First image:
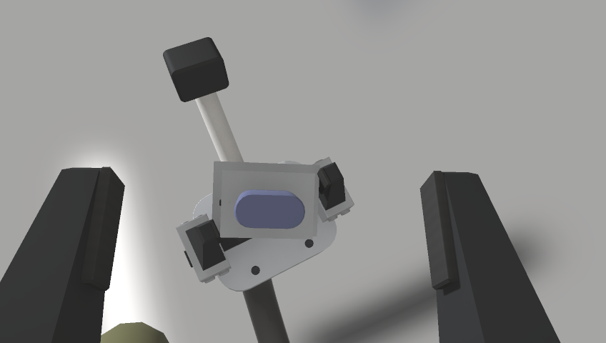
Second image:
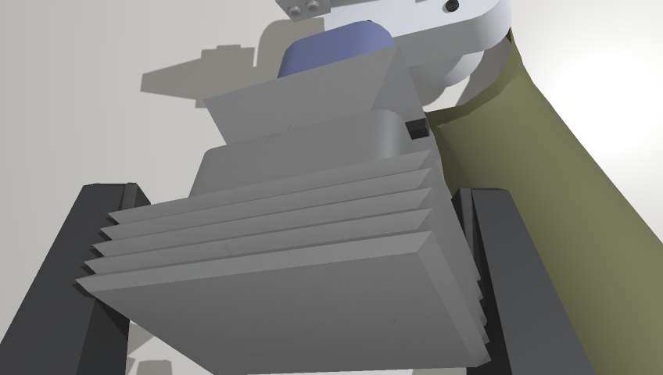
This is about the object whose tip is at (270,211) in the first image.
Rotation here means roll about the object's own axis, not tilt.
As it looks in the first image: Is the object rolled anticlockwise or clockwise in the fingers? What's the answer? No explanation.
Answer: Clockwise
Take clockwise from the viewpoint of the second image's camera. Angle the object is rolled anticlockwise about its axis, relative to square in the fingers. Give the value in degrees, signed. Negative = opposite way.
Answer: 26.3
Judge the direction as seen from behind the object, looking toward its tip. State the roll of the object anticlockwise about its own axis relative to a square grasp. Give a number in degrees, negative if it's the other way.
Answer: 26.3
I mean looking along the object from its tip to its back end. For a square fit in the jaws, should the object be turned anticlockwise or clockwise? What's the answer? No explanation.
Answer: Anticlockwise
